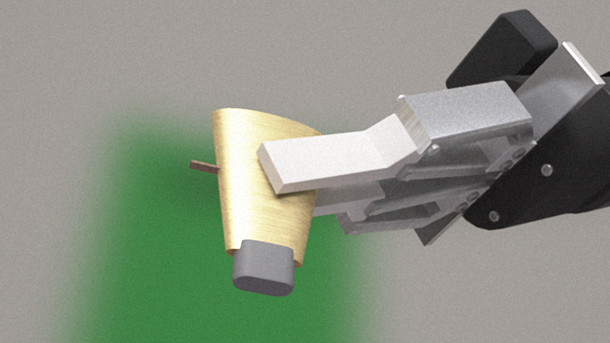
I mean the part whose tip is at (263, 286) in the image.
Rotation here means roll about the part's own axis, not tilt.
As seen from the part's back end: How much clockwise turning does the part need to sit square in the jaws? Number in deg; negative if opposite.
-6.5
